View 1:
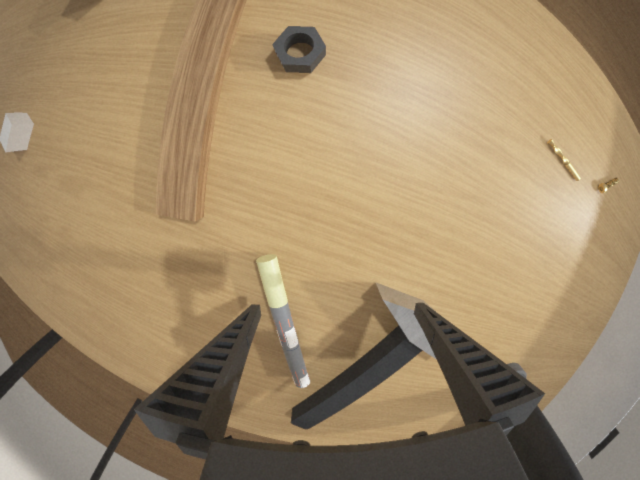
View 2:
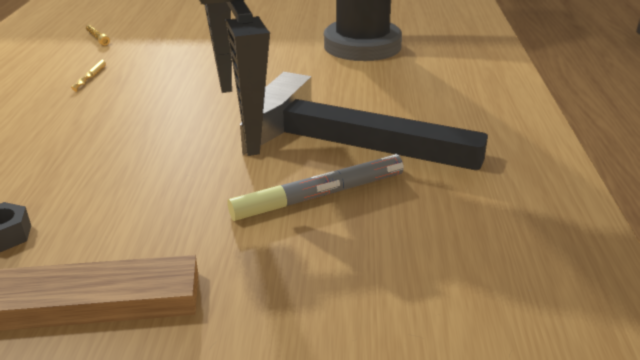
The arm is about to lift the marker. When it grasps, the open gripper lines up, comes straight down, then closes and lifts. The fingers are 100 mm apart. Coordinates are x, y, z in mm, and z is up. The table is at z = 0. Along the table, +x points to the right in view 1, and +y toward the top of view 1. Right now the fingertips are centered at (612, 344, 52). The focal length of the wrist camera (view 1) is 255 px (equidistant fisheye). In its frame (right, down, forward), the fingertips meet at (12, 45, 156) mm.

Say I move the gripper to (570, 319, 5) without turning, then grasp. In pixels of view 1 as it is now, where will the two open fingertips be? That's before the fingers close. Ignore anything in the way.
(228, 302) and (344, 305)

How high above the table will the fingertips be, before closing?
5 mm

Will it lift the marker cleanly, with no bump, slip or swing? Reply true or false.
true

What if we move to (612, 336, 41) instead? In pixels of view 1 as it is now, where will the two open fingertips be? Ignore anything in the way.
(265, 312) and (407, 310)

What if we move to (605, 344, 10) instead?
(263, 281) and (389, 281)
